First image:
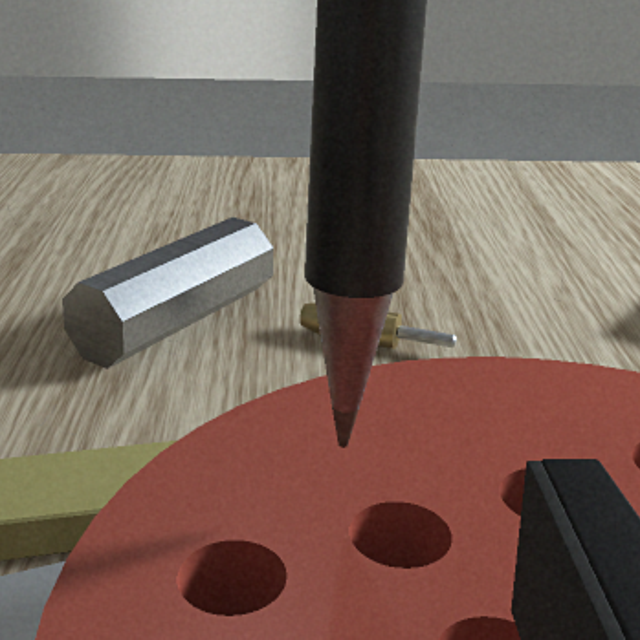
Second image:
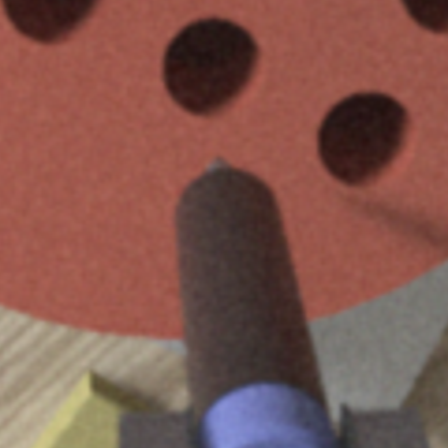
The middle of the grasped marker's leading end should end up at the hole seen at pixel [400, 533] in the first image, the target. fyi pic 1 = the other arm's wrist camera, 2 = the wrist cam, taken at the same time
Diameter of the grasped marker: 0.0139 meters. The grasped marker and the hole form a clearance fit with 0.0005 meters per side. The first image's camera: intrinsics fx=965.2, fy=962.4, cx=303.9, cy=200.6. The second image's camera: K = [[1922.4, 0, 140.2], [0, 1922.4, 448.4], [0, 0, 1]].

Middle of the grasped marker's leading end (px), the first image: [343, 445]
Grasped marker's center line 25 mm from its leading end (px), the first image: [353, 290]
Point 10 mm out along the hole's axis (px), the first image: [403, 474]
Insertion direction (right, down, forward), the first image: [-0.02, 0.95, 0.33]
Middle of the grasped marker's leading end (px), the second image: [217, 161]
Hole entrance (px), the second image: [212, 68]
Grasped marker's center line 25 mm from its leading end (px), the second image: [226, 214]
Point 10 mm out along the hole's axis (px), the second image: [216, 85]
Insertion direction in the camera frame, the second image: [-0.03, -0.43, 0.90]
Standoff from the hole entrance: 10 mm
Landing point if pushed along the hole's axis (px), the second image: [213, 142]
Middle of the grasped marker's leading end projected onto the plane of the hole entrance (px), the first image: [341, 501]
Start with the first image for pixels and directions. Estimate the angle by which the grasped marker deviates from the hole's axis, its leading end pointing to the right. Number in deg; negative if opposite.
-1
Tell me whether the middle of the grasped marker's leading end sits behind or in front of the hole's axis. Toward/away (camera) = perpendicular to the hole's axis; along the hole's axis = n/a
Behind
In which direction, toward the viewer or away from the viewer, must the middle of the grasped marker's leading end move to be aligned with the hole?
Toward
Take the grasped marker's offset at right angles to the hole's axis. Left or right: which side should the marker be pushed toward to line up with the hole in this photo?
right
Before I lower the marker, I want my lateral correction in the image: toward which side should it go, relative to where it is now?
The right.
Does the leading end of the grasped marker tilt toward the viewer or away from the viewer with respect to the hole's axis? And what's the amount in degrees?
0 degrees
